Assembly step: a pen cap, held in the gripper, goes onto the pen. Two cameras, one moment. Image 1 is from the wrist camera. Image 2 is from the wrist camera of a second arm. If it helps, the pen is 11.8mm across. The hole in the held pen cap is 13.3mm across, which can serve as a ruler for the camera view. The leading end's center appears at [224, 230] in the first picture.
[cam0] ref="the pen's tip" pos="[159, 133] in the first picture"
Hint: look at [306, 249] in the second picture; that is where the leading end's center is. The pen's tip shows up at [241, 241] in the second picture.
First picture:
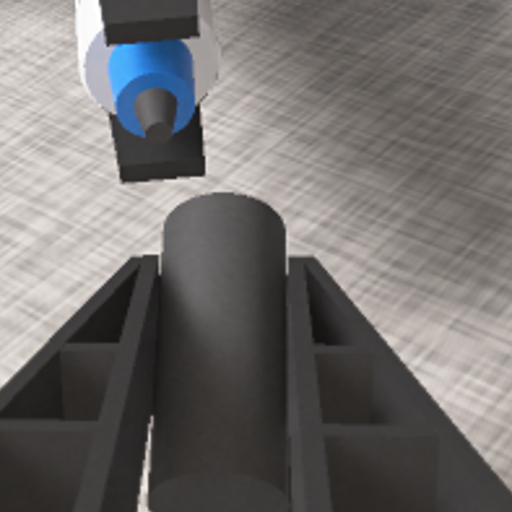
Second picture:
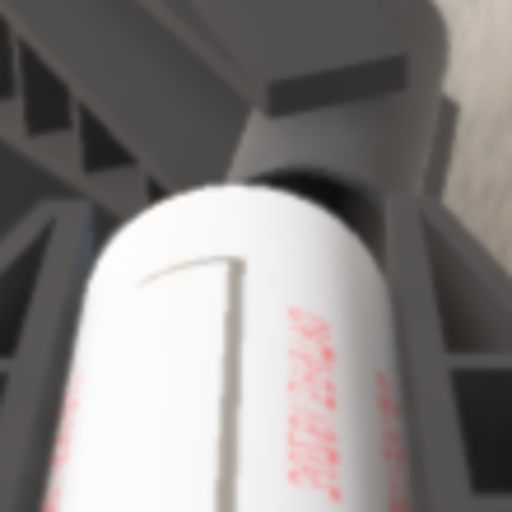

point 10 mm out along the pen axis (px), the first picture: [165, 182]
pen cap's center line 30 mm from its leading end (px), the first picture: [219, 443]
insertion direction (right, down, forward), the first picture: [-0.07, -0.71, 0.71]
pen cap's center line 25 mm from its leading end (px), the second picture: [348, 105]
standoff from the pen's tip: 15 mm
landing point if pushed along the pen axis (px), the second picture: [308, 328]
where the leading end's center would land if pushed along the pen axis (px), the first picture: [211, 156]
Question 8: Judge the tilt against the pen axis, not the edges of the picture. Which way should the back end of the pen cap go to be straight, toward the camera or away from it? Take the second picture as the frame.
Away from the camera, by 8°.
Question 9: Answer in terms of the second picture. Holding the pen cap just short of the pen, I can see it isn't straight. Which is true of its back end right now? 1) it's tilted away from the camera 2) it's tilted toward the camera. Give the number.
2
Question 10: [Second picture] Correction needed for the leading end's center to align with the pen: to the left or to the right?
left
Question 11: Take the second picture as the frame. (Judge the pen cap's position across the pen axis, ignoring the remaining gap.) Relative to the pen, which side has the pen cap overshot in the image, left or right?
Right
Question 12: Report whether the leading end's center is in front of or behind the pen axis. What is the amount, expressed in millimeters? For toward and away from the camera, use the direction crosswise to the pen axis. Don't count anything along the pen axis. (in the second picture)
behind, 7 mm
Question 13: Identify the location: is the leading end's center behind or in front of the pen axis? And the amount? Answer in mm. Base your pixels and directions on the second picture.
behind, 7 mm
